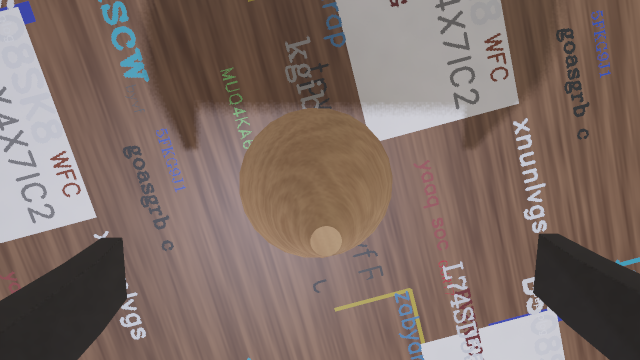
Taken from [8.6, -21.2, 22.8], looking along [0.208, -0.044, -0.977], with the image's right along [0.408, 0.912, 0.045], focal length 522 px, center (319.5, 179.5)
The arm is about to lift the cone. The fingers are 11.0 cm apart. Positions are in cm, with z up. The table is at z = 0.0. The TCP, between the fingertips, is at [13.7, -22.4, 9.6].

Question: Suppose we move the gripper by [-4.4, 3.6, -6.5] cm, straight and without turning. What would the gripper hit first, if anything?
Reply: Nothing
